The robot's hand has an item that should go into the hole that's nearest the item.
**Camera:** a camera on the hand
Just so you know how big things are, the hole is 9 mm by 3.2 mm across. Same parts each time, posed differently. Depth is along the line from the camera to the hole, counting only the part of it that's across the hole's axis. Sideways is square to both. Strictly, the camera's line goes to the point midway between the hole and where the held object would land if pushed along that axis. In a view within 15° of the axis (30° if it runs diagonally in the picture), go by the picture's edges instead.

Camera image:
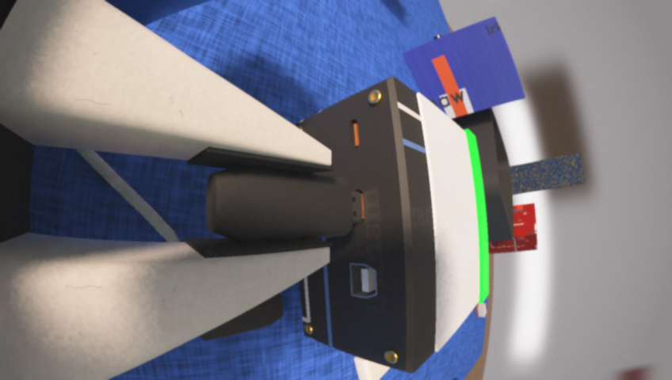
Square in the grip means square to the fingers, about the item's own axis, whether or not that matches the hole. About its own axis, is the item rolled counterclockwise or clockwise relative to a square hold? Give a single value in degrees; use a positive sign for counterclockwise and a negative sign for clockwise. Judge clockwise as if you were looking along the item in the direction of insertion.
6

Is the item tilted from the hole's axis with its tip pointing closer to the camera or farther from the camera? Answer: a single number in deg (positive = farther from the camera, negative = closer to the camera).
0

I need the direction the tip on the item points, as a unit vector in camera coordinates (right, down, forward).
[0.70, 0.08, 0.71]

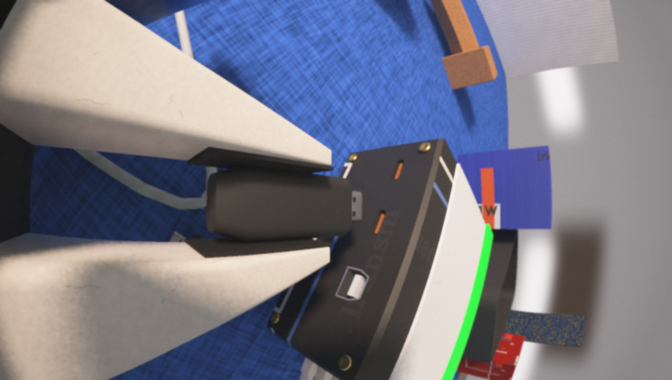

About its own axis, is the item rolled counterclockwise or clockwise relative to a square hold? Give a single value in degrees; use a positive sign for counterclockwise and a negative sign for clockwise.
0

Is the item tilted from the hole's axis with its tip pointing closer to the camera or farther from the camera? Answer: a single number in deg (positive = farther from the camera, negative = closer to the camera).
19

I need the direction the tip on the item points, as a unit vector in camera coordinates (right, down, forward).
[0.70, 0.08, 0.71]

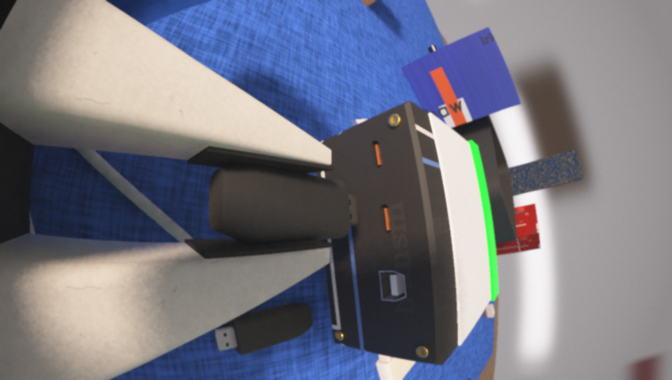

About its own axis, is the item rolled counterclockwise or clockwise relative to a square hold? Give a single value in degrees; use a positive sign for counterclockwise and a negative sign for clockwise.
8

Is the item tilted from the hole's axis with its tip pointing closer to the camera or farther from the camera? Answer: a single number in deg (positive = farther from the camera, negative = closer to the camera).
6

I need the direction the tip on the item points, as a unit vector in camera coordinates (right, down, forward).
[0.62, 0.13, 0.78]
